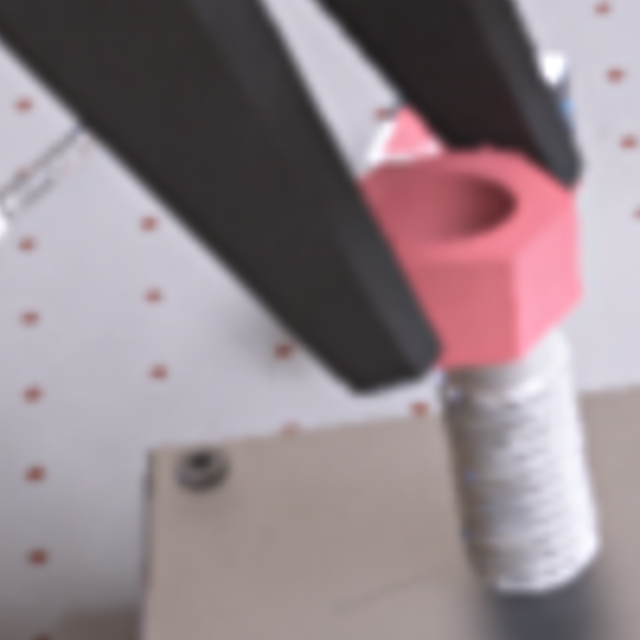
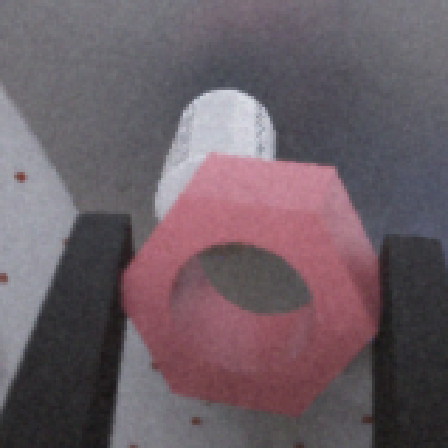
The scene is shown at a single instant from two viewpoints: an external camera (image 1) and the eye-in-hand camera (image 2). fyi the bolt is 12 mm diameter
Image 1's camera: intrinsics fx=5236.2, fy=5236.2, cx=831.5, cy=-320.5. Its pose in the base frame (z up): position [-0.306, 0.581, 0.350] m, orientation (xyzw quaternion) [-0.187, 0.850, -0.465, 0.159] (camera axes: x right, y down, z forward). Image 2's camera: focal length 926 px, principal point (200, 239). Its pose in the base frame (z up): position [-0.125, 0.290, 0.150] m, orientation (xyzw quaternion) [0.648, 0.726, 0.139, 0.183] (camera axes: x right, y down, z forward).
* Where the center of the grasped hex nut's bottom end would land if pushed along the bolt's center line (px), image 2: (265, 216)
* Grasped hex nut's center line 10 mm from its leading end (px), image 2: (241, 309)
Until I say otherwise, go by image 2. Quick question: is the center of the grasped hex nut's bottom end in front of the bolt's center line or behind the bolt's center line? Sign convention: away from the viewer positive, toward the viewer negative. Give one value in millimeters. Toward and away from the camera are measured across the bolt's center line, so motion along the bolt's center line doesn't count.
0.1
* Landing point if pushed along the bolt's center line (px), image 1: (466, 391)
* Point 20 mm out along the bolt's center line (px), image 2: (194, 310)
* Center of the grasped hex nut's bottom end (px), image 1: (453, 311)
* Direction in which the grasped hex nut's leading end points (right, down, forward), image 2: [0.24, -0.42, 0.87]
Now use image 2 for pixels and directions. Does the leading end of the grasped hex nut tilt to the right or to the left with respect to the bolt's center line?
Right
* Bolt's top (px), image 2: (212, 209)
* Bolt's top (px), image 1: (498, 354)
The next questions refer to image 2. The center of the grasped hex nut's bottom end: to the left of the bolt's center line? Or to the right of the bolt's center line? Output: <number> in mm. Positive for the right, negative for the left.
5.4
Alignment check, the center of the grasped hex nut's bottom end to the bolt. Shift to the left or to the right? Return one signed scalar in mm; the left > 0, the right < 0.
5.4
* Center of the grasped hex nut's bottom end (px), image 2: (263, 256)
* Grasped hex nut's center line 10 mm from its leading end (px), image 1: (446, 209)
